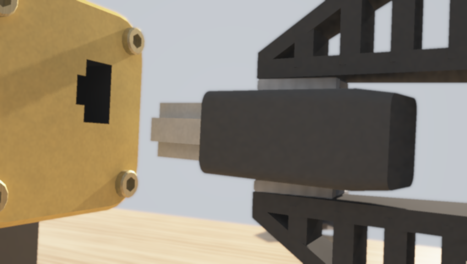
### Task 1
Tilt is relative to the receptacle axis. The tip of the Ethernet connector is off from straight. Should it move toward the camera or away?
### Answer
toward
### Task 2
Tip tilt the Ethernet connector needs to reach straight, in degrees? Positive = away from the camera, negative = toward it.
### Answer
-11°
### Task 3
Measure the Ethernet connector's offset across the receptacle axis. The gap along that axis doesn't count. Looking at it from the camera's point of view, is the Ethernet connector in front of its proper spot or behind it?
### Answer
behind
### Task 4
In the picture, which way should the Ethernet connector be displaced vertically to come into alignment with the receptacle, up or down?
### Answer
Up
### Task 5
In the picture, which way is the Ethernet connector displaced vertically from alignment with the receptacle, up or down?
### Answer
Down
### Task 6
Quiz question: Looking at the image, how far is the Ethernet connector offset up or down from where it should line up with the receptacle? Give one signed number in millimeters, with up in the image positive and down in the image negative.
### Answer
-7.6 mm
